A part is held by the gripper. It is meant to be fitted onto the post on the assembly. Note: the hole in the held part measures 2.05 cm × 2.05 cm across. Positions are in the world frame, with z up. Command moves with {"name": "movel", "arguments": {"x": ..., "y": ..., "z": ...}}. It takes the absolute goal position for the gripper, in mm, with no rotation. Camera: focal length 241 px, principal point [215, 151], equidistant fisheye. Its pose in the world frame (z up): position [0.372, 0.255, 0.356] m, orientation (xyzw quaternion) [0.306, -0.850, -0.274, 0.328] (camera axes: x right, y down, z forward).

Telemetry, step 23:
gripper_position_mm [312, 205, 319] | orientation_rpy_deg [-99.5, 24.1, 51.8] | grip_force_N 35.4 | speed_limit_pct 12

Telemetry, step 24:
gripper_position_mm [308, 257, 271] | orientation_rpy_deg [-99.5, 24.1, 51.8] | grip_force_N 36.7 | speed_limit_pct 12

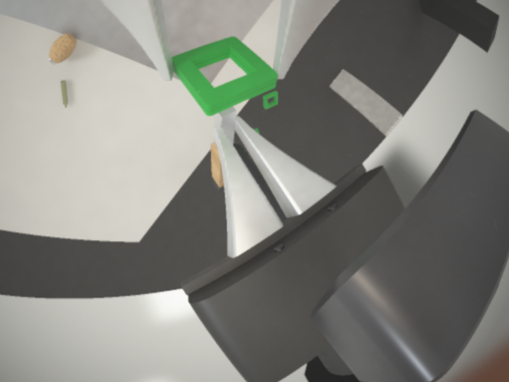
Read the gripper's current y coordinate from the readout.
257
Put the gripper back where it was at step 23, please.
{"name": "movel", "arguments": {"x": 312, "y": 205, "z": 319}}
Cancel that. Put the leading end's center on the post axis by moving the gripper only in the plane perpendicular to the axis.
{"name": "movel", "arguments": {"x": 307, "y": 254, "z": 268}}
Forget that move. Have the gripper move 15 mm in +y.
{"name": "movel", "arguments": {"x": 308, "y": 272, "z": 271}}
